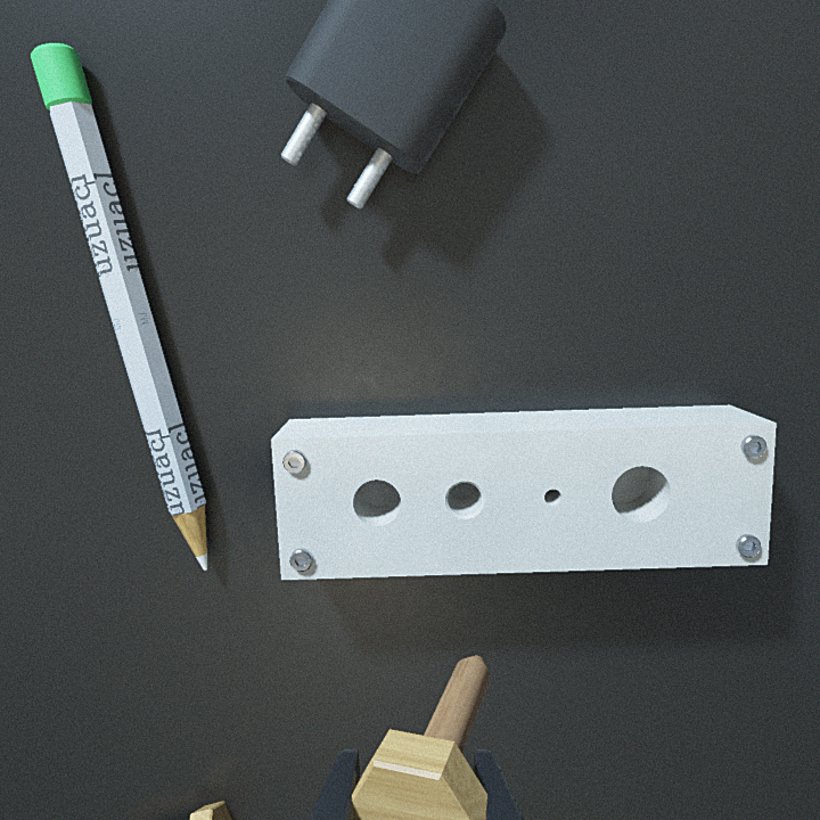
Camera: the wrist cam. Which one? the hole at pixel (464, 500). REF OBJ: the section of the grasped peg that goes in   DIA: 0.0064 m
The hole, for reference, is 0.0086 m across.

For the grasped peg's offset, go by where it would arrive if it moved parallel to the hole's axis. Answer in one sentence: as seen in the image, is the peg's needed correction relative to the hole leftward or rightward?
Its needed correction is rightward.
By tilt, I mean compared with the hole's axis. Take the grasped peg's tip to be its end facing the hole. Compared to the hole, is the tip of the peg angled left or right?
Right.
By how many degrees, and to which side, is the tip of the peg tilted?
20° to the right
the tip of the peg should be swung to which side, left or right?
left
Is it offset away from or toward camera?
Away
